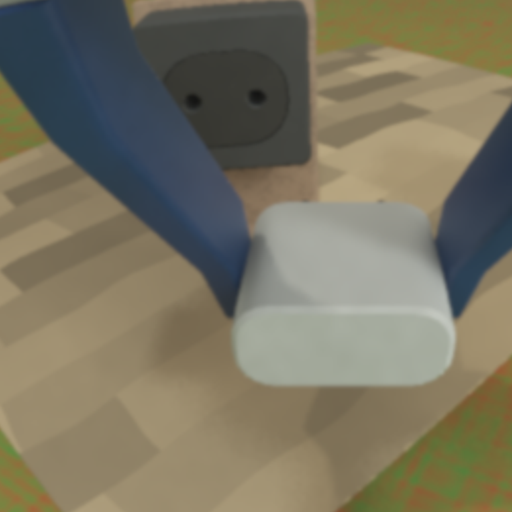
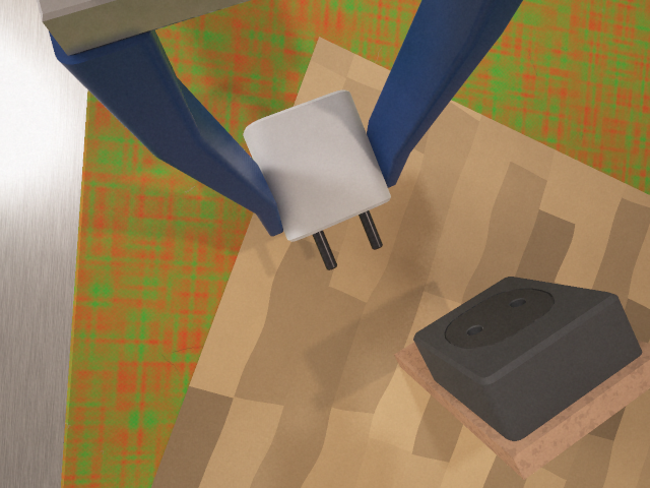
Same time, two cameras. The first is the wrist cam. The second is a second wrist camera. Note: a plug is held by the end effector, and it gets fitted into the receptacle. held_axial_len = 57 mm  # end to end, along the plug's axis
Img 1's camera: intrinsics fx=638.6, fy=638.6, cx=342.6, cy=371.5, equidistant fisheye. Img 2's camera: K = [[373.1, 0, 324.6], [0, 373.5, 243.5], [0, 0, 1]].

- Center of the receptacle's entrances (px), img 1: (224, 100)
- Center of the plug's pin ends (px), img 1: (343, 206)
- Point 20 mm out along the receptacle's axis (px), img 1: (219, 123)
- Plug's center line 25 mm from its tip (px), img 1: (343, 258)
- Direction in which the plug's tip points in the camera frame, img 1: [0.00, -0.67, 0.74]
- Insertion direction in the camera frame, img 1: [-0.09, -0.67, 0.74]
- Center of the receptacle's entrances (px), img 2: (496, 316)
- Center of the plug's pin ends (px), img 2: (355, 258)
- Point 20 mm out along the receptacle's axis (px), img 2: (471, 266)
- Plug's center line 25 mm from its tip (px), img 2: (330, 195)
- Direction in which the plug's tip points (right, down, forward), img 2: [0.38, 0.92, 0.10]
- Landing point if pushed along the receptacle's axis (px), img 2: (402, 347)
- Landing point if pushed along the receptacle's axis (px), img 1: (331, 148)
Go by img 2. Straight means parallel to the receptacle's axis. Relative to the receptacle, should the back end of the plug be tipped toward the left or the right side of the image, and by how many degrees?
Toward the left side, 5.1 degrees
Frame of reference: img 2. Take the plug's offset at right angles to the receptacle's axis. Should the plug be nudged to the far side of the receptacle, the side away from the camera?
No
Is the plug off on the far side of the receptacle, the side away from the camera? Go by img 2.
Yes
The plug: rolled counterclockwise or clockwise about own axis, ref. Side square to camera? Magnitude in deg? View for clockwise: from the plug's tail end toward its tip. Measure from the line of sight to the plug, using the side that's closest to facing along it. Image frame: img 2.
Counterclockwise, 12.7°
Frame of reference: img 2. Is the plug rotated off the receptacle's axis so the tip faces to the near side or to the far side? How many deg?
Near side, 1.5°
